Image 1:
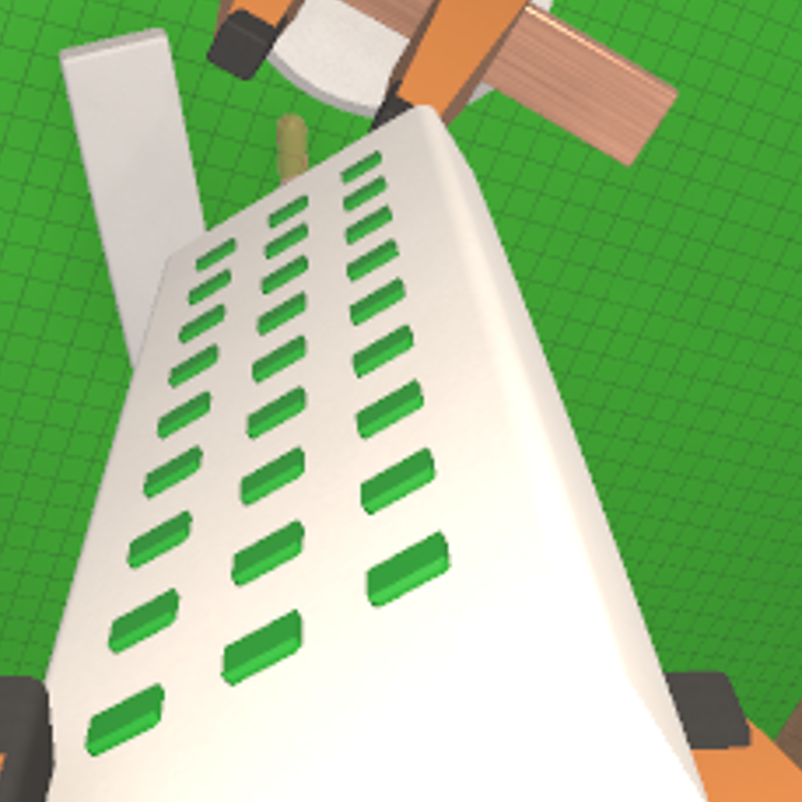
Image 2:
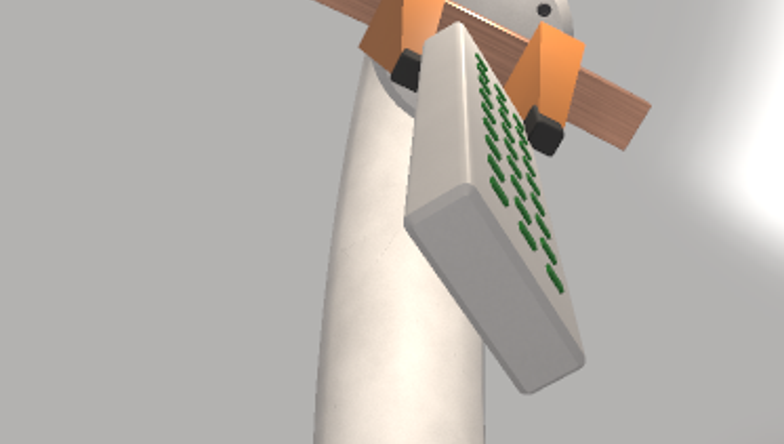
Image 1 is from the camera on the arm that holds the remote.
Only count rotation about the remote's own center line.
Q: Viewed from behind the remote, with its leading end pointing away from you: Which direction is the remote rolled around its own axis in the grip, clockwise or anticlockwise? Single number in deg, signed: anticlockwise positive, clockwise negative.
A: 32
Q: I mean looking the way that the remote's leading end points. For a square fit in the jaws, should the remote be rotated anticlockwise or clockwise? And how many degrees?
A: 32° clockwise
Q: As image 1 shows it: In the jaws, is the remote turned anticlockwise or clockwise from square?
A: Anticlockwise
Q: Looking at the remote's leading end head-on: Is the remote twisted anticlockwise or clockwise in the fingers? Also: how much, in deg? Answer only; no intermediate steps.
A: 32° clockwise
